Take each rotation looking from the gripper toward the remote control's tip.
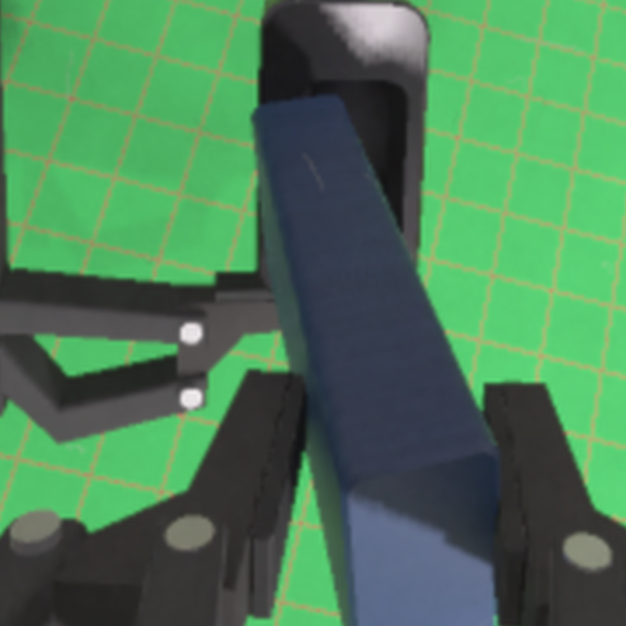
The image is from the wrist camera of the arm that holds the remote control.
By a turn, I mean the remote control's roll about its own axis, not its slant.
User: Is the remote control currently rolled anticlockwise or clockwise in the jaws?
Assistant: Anticlockwise
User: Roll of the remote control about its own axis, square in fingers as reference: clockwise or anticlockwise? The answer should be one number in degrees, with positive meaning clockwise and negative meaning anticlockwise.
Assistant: -4
